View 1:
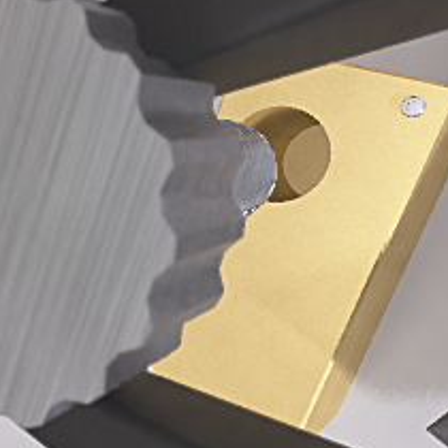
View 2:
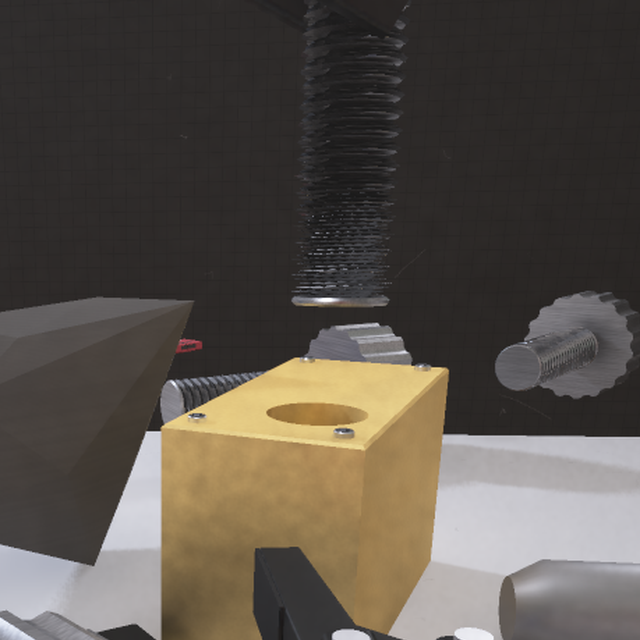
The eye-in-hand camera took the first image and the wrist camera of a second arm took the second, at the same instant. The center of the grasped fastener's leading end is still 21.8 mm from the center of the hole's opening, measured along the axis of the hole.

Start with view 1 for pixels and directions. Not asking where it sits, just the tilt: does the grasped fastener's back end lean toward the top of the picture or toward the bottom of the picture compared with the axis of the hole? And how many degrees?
4° down

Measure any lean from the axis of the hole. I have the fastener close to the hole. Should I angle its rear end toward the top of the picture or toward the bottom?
Top

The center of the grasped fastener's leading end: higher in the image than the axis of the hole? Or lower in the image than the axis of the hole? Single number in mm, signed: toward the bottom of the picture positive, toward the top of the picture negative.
5

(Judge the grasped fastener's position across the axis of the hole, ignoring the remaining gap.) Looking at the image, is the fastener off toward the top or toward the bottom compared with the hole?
It's off toward the bottom of the image.

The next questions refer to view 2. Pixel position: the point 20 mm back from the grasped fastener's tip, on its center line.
(345, 201)

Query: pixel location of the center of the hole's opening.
(316, 413)

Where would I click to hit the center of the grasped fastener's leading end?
(339, 304)

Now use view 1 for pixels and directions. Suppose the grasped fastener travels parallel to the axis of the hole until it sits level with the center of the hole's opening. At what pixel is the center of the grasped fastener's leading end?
(258, 173)

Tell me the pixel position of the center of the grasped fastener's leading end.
(225, 170)

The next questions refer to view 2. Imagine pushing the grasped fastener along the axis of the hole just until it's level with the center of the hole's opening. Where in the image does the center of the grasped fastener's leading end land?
(333, 409)

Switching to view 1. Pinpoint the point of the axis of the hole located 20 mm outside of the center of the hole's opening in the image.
(247, 149)

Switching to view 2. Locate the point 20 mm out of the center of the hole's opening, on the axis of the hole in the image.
(322, 316)

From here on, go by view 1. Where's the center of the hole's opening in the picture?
(276, 154)

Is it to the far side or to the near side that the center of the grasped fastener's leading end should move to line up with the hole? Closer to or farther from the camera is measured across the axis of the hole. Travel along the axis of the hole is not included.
Near side

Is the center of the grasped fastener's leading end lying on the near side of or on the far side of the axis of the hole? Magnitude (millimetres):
3 mm to the far side

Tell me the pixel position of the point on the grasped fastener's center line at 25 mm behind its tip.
(175, 177)

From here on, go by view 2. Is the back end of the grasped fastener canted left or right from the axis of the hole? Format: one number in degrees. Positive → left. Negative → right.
0
